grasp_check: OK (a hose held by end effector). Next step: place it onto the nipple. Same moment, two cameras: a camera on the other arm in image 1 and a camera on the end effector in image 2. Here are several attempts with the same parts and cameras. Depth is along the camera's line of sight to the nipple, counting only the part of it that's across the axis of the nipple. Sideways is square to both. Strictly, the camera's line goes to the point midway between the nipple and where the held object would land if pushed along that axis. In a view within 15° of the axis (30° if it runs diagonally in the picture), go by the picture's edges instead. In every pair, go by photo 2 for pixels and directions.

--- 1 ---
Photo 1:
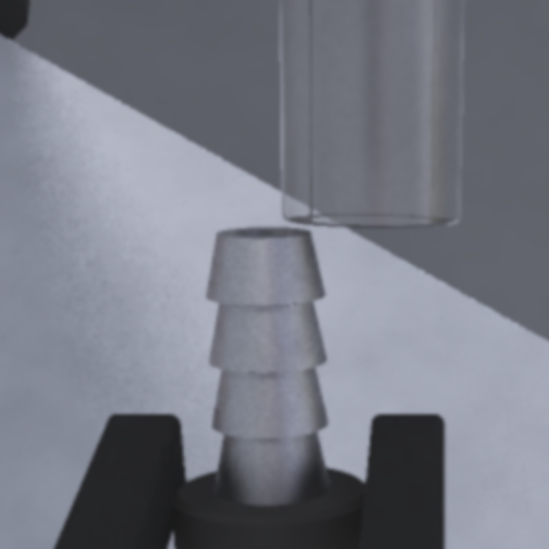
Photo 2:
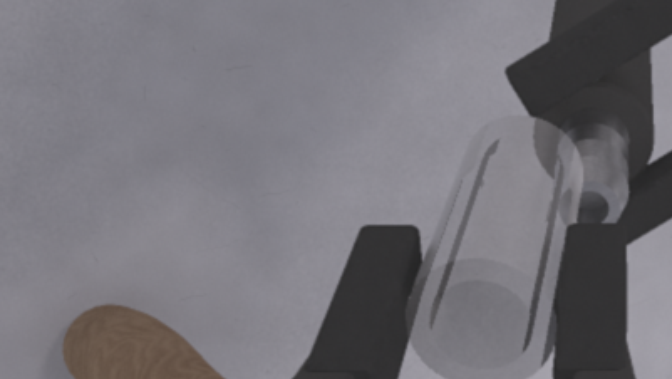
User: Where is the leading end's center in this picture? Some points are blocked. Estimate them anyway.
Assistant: (522, 171)

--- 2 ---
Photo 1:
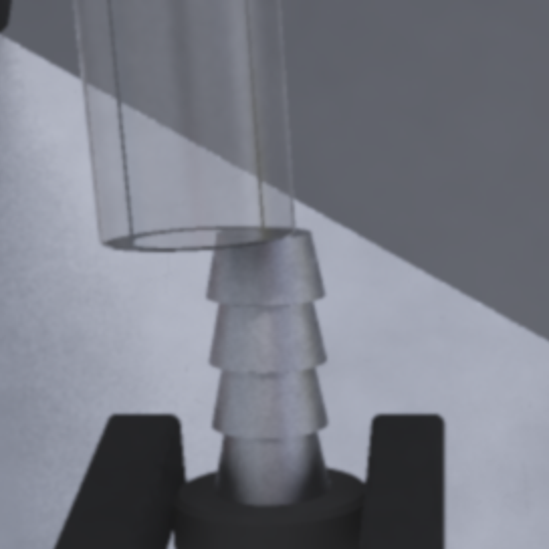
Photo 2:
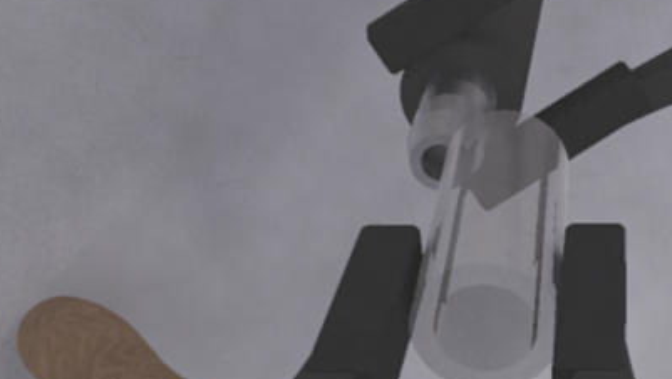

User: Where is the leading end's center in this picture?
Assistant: (507, 166)

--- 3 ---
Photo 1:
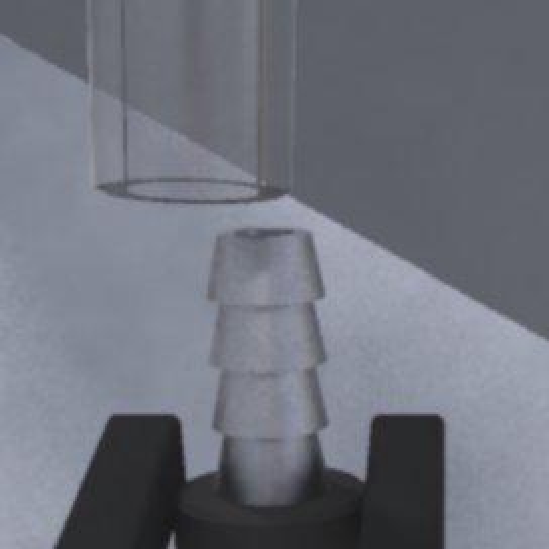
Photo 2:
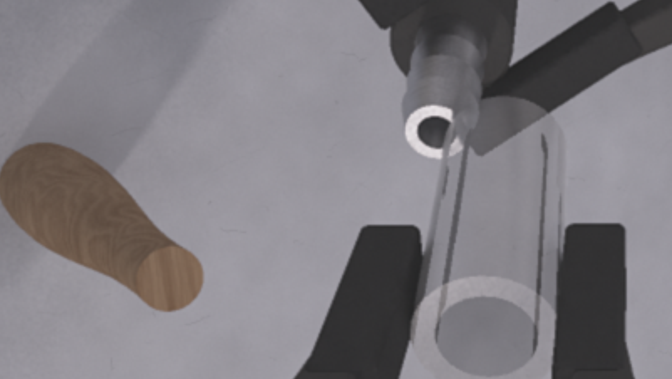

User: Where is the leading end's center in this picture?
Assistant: (505, 150)

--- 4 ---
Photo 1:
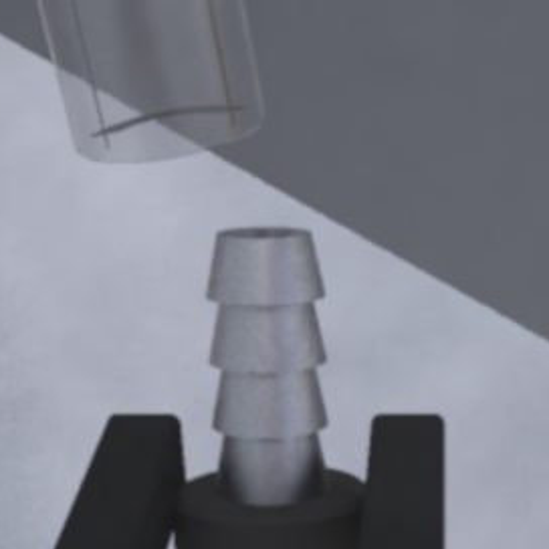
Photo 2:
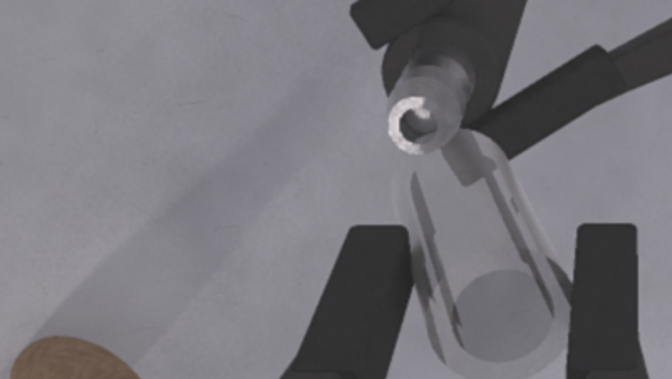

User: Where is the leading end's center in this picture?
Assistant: (452, 185)

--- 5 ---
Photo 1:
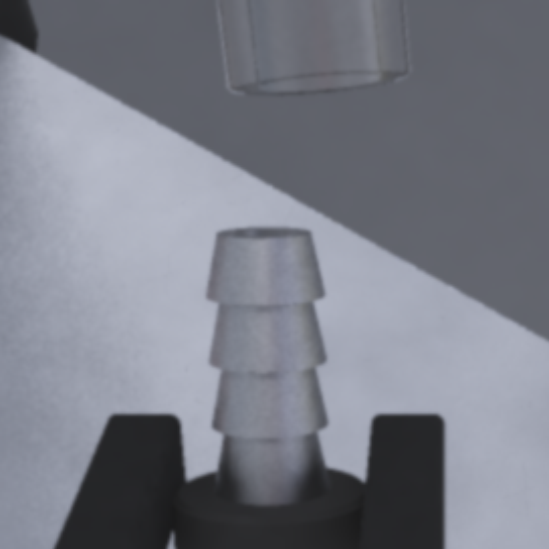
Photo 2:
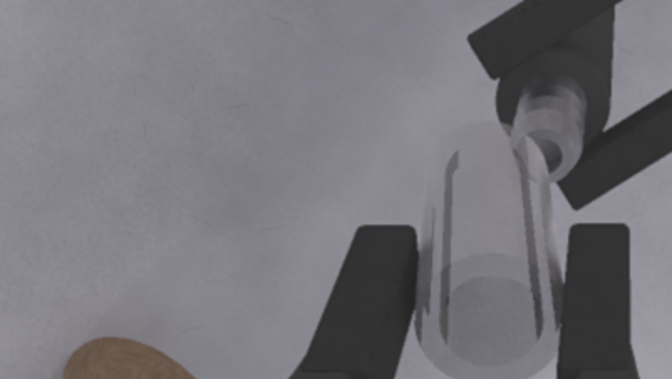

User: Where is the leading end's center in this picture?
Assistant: (486, 178)
